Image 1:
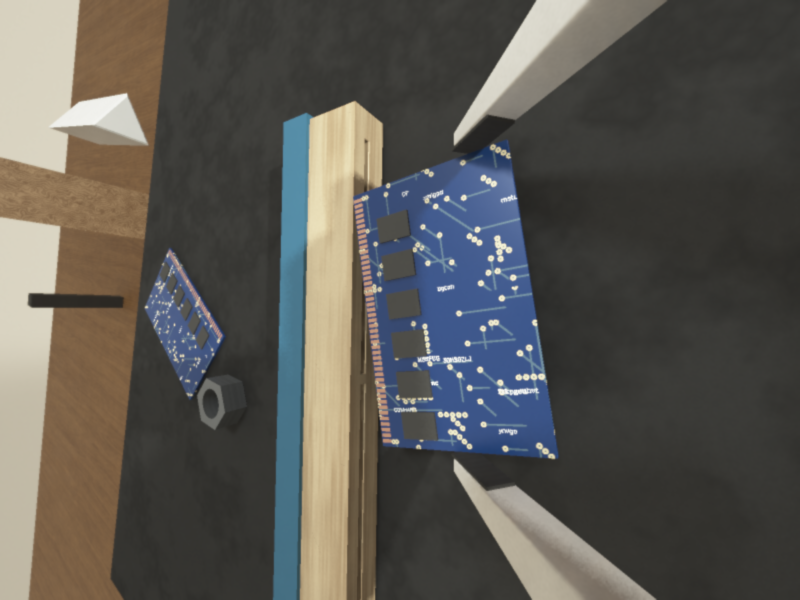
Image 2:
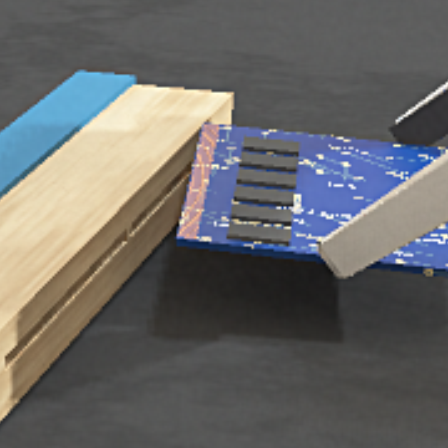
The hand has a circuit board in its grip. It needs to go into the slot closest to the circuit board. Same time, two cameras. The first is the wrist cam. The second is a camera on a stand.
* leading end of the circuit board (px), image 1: (368, 317)
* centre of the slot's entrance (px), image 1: (365, 256)
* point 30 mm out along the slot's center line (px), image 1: (431, 250)
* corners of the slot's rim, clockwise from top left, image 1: (365, 142), (368, 145), (365, 369), (361, 370)
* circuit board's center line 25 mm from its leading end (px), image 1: (428, 308)
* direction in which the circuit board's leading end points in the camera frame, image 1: [-0.87, 0.15, 0.48]
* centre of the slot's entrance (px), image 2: (179, 179)
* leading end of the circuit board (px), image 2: (189, 179)
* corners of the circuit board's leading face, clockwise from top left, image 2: (202, 125), (201, 131), (175, 242), (176, 234)
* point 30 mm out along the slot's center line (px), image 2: (311, 193)
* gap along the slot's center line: 7.2 mm
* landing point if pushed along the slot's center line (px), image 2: (157, 176)
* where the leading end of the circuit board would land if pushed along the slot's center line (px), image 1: (353, 317)
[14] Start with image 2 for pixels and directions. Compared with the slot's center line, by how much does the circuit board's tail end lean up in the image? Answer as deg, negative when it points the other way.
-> 0
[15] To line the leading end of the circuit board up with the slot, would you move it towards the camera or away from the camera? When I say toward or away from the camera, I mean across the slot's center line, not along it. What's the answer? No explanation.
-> away
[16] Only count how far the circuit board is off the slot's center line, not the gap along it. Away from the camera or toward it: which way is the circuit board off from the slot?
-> toward
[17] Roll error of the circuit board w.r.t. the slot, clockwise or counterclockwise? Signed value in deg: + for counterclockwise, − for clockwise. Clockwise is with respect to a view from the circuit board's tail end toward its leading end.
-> 1
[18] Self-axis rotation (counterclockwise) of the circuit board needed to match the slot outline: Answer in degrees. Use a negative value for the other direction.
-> -1
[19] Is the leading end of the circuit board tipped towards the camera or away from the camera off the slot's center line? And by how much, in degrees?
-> towards, 9 degrees
